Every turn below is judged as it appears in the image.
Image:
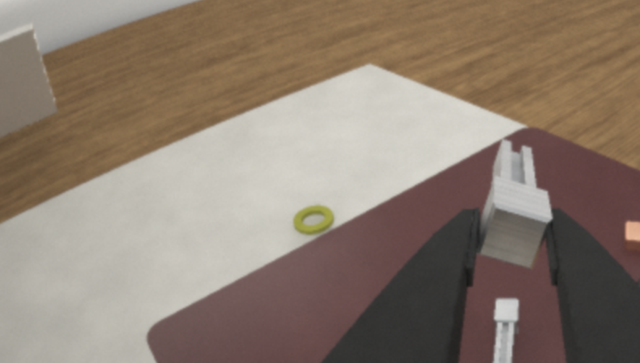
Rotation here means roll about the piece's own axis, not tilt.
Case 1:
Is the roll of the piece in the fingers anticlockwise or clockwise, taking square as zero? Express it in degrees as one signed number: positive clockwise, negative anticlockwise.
18

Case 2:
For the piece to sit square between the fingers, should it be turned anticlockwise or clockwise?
anticlockwise
